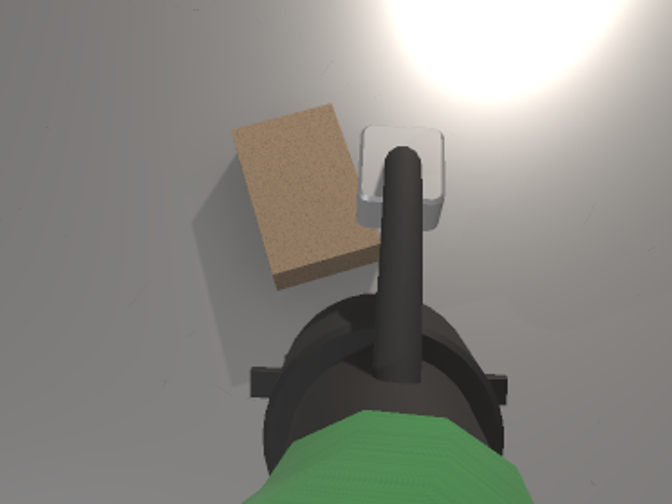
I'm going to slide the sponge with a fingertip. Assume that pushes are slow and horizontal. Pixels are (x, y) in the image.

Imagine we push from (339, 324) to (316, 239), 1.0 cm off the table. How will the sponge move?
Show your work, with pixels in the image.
In the image, it goes mostly up.
The center of mass is at (304, 195).
The push's line passes through the center of mass.
Pushing up, through the center of mass, slides it with almost no turn.
Answer: It slides along with almost no turn.
